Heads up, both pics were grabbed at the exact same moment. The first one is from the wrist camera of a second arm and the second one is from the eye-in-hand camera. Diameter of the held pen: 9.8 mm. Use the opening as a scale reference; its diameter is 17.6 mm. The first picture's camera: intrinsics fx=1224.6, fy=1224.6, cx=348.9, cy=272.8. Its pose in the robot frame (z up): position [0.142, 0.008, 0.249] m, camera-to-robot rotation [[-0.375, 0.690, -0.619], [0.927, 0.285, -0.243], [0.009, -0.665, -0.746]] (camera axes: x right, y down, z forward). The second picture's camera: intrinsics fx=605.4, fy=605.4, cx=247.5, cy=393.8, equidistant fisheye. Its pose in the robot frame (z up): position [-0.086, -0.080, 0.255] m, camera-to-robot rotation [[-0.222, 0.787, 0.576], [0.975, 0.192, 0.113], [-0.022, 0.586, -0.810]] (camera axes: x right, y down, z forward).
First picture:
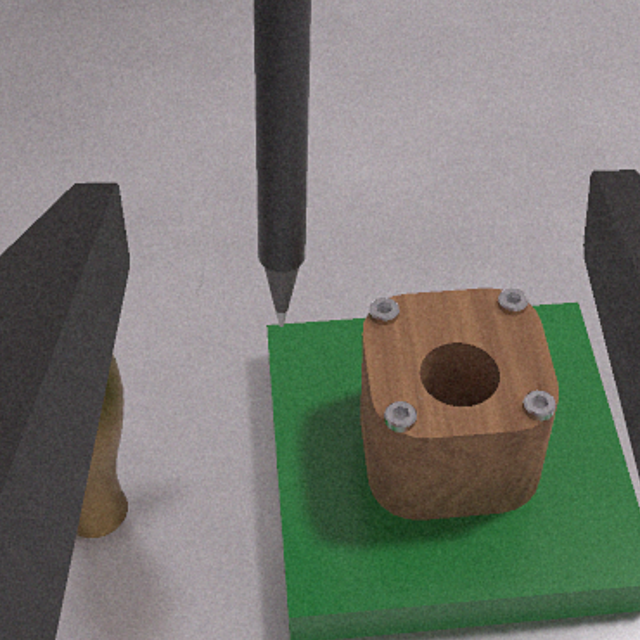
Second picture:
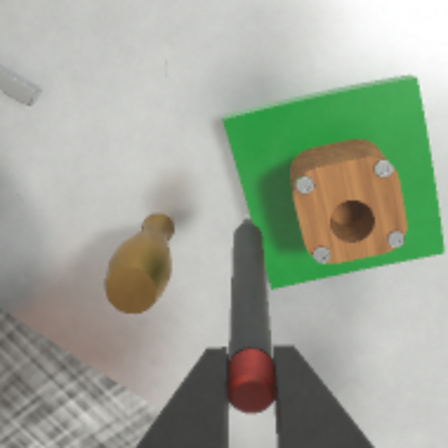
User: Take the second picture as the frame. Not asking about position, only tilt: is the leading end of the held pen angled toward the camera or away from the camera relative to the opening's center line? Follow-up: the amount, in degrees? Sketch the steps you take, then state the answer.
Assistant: If it were straight, the held pen would be seen about 19° from end-on
It's seen about 18° from end-on
Its back end leans 19 - 18 = 1° toward the camera, so its leading end points away from the camera
Final answer: 1° away
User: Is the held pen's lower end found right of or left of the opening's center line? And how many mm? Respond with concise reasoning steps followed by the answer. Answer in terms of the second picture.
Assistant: Leading end at (247, 216), opening at (352, 221)
Gap along the axis ≈ 5.4 mm
Pushed straight in, it lands at (247, 212)
Its miss has a component of 101.8 px left
Scale that way ≈ 2.62 px/mm
Offset = 101.8 / 2.62 = 38.9 mm
Final answer: 38.9 mm left
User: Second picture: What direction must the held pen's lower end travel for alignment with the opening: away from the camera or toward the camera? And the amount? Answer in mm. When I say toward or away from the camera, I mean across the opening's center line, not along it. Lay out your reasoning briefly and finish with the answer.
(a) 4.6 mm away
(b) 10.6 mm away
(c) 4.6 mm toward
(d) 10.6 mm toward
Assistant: The second picture: leading end at (247, 216), opening at (352, 221)
The first picture: leading end at (281, 324), opening at (459, 374)
Let g be the gap along the axis, d the offset away from the second picture's camera, and s the offset to the right in the second picture
s ≈ -38.8 mm
In the second picture it looks -16.0 mm out along the axis: 0.36 g + 0.91 d + 0.21 s = -16.0
In the first picture it looks 5.5 mm out along the axis: 0.61 g - 0.78 d + 0.15 s = 5.5
Solving: g = 5.0 mm, d = -10.6 mm
Final answer: b
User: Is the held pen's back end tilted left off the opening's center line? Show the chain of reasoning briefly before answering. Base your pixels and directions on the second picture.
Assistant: Leading end at (247, 216)
50 mm back along its center line: (248, 268)
If it were straight, that would be at (243, 271)
The difference has a component of 5.7 px right
At about 3.35 px/mm, that's 5.7 / 3.35 = 1.7 mm
Its back end leans asin(1.7 / 50) = 2° that way, so its leading end points left
Final answer: No
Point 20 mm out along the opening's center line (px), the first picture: (467, 315)
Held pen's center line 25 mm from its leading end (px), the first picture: (281, 246)
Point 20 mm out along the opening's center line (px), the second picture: (359, 240)
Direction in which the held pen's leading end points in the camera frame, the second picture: [-0.01, -0.57, 0.82]
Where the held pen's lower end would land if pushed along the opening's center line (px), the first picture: (282, 340)
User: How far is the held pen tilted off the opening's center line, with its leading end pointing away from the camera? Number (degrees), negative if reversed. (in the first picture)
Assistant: -1
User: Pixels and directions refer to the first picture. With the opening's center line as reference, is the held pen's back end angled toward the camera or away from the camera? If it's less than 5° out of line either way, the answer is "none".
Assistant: none
